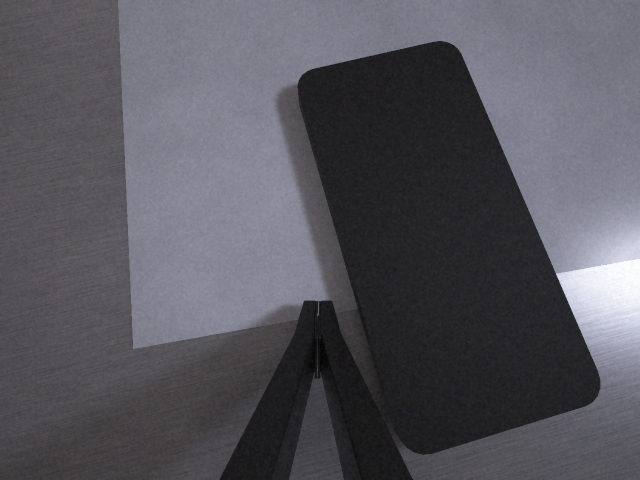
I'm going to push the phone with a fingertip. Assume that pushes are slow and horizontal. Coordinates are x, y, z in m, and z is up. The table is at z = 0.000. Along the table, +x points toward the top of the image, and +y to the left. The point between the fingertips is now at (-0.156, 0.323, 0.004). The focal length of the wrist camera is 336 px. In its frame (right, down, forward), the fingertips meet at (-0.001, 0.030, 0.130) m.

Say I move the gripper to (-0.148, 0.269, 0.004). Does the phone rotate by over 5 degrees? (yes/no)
yes
